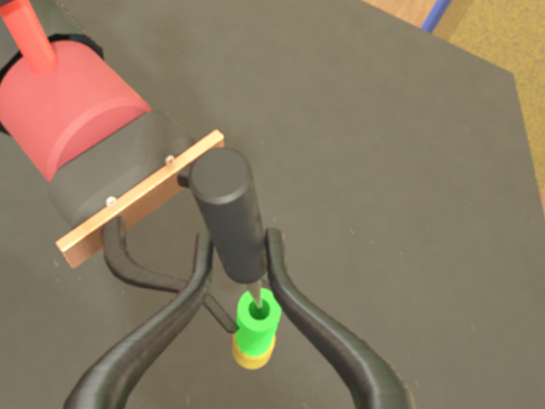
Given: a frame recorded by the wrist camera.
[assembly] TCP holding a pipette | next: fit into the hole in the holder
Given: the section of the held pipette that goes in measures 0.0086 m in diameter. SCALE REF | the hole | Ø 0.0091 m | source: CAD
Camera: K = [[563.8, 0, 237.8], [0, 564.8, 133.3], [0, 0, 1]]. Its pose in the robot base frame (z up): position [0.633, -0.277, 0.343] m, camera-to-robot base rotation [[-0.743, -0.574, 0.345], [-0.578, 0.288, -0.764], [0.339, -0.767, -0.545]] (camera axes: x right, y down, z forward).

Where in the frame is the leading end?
(259, 305)
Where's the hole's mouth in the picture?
(259, 309)
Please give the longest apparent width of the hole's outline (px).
23 px
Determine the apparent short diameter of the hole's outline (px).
22 px
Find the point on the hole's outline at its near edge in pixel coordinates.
(257, 320)
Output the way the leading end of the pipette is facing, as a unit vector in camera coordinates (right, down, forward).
[0.12, 0.53, 0.84]
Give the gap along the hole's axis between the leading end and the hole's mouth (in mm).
17.4 mm
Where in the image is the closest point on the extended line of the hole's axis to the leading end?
(261, 296)
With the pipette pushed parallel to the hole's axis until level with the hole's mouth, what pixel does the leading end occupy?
(257, 317)
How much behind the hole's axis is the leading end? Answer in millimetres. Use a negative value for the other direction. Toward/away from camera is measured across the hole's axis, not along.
-3.5
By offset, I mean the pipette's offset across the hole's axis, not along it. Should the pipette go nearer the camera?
No
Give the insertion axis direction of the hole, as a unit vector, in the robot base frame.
[0.00, -0.48, -0.88]
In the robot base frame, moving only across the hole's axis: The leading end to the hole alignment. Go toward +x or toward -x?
+x
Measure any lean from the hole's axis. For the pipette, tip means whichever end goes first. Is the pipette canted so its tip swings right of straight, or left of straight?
Right
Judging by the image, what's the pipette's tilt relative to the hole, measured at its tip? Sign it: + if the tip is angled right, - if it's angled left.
8°
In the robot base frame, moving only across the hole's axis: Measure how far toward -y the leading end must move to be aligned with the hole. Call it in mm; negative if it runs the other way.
2.8
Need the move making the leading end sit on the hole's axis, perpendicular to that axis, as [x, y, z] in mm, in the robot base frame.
[1.5, -2.8, 1.5]
